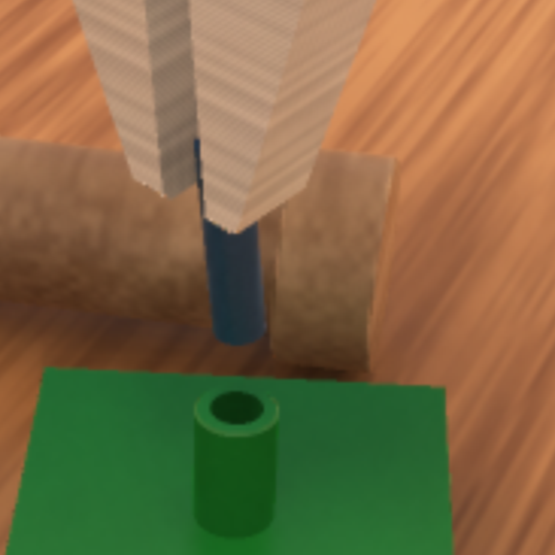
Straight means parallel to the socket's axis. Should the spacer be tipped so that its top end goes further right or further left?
right
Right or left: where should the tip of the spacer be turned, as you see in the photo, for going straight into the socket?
left
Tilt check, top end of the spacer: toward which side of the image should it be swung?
Right
